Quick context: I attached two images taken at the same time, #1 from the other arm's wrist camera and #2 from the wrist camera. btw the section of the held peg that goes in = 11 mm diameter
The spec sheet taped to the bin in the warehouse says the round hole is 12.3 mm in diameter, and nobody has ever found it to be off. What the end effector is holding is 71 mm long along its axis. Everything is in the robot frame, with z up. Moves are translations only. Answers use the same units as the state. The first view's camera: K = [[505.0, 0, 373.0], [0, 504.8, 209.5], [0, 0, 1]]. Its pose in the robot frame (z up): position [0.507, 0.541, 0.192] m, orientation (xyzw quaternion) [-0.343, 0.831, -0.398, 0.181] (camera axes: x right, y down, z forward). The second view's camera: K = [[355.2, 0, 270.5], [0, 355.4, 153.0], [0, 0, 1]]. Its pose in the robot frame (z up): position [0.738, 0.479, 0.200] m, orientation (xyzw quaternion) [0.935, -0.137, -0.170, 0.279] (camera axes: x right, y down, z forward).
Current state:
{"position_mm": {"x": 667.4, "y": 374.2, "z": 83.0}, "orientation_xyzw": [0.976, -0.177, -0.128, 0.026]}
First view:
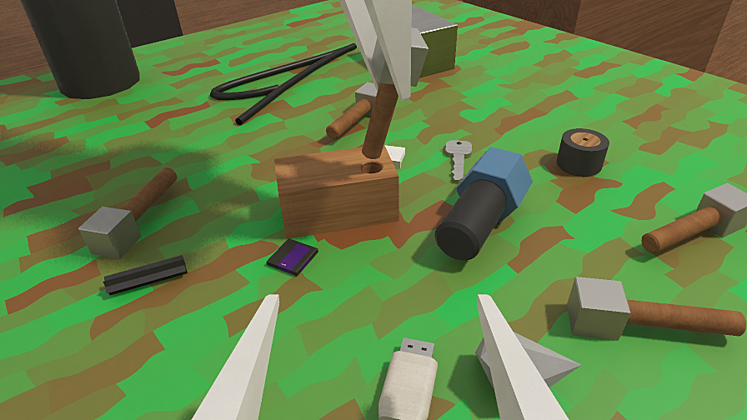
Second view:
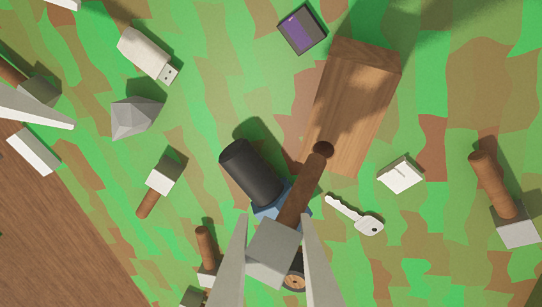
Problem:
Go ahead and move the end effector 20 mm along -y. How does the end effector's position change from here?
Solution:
{"x": 0.0, "y": -20.0, "z": 0.0}
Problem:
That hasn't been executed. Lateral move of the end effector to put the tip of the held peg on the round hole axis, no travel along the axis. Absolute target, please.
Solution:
{"x": 668.9, "y": 372.7, "z": 83.0}
